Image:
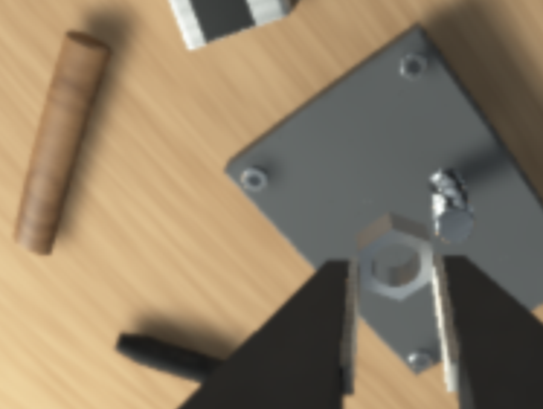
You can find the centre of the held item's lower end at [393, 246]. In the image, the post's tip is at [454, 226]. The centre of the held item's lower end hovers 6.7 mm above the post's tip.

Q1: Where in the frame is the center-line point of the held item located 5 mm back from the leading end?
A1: [395, 260]

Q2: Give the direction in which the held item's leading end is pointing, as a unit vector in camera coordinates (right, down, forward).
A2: [-0.09, -0.45, 0.89]

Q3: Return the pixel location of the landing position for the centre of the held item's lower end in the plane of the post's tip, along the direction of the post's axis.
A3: [392, 228]
